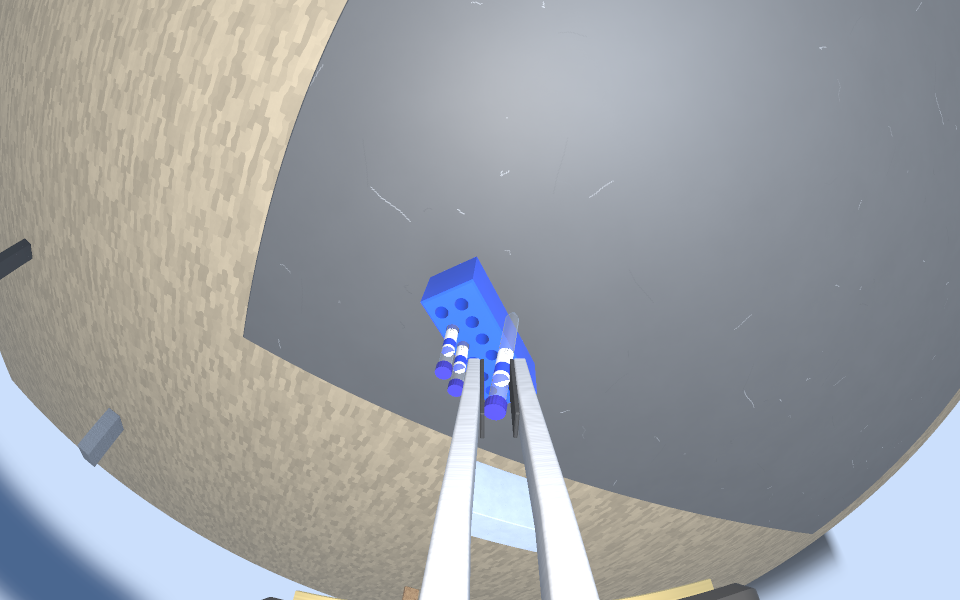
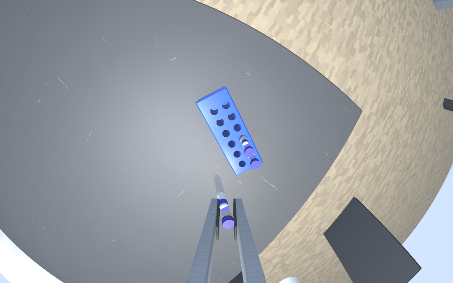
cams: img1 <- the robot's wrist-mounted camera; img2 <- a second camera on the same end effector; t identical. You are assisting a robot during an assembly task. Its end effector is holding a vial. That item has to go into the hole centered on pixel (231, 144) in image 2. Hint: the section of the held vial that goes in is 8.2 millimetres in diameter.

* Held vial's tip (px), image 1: (513, 313)
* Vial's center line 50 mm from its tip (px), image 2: (222, 200)
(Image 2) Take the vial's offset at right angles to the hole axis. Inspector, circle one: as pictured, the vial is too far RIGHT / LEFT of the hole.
Left
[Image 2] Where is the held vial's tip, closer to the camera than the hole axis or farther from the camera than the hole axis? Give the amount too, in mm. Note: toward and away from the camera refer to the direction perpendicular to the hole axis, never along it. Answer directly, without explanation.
Farther, 30.6 mm
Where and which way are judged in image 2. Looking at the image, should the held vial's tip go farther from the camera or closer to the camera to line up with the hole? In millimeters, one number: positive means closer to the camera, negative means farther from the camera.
30.6
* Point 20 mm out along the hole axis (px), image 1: (480, 356)
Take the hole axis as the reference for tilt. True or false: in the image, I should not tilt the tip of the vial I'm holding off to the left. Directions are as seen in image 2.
True
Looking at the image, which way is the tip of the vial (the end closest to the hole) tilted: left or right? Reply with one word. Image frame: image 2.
left
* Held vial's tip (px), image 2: (216, 175)
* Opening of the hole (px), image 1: (482, 339)
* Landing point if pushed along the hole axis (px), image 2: (216, 168)
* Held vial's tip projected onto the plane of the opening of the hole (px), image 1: (513, 298)
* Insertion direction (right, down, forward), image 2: [-0.06, -0.32, 0.95]
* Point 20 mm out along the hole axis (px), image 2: (233, 149)
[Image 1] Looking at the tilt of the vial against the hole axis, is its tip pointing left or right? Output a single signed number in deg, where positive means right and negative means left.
6
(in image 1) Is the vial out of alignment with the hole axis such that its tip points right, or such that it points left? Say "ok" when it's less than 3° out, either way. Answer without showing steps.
Right
